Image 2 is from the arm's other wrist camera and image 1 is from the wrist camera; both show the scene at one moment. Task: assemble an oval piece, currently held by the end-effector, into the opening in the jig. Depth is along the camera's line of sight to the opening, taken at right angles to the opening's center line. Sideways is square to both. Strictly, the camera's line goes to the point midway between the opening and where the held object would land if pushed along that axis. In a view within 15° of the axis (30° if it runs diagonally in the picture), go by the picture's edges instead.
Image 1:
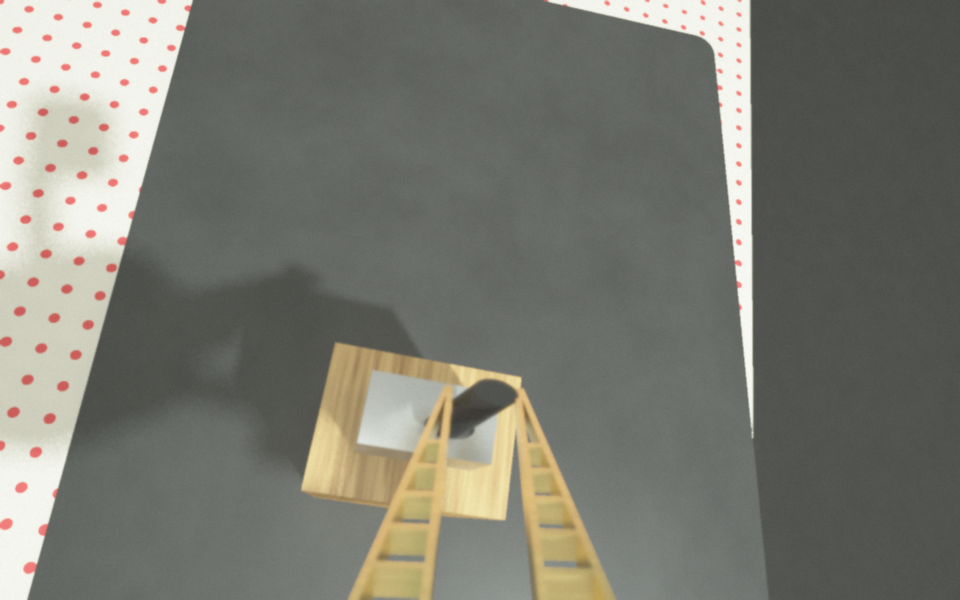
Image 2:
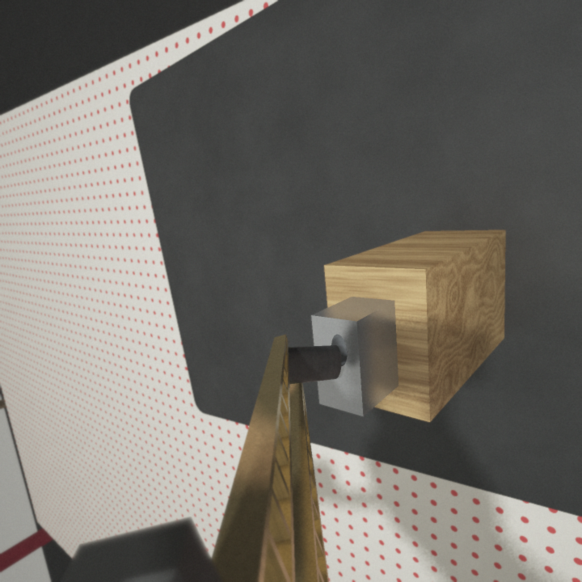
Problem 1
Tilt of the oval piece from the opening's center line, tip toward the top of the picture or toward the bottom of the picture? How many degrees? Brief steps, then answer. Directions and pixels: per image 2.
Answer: Tip at [335, 362]
20 mm back along its center line: [296, 365]
If it were straight, that would be at [305, 381]
The difference has a component of 18.1 px toward the top of the picture
At about 2.7 px/mm, that's 18.1 / 2.7 = 6.7 mm
Its tail end leans asin(6.7 / 20) = 20° that way, so its tip points toward the bottom of the picture
=> Down, 20°
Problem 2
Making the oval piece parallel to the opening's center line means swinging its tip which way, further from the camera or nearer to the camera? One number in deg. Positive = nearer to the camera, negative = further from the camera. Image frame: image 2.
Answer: -2
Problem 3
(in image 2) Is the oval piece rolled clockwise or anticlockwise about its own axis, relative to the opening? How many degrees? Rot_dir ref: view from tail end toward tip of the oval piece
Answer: Anticlockwise, 5°
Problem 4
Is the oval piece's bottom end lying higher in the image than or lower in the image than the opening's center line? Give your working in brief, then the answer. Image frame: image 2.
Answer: Tip at [335, 362], opening at [339, 350]
Gap along the axis ≈ 5.0 mm
Pushed straight in, it lands at [342, 357]
Its miss has a component of 7.8 px toward the bottom of the picture
Scale that way ≈ 2.45 px/mm
Offset = 7.8 / 2.45 = 3.2 mm
=> Lower
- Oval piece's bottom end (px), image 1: [445, 426]
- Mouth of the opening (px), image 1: [452, 426]
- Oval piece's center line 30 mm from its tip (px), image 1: [495, 393]
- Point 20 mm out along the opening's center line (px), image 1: [465, 417]
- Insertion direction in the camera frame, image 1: [-0.22, 0.32, 0.92]
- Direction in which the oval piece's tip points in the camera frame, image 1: [-0.49, 0.45, 0.75]
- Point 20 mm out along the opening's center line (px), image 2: [310, 368]
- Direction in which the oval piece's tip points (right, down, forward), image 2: [0.79, 0.04, 0.61]
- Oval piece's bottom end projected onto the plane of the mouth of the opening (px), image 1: [442, 428]
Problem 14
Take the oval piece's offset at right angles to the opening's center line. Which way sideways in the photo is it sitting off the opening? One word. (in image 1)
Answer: left
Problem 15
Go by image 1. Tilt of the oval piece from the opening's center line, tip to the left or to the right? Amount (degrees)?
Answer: Left, 17°
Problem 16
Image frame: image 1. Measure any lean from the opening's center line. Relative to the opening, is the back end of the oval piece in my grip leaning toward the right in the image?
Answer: Yes
